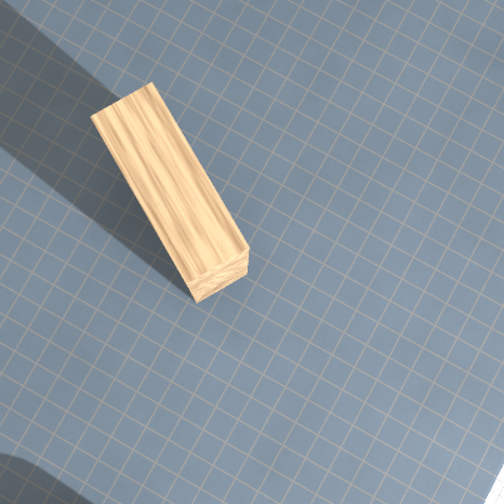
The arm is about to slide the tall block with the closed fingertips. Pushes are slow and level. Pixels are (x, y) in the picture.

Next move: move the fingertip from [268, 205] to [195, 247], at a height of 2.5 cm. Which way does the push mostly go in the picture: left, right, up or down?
left

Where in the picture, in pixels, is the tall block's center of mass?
[176, 203]

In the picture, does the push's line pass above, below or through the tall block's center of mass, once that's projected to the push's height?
Below it

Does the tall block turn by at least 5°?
Yes.
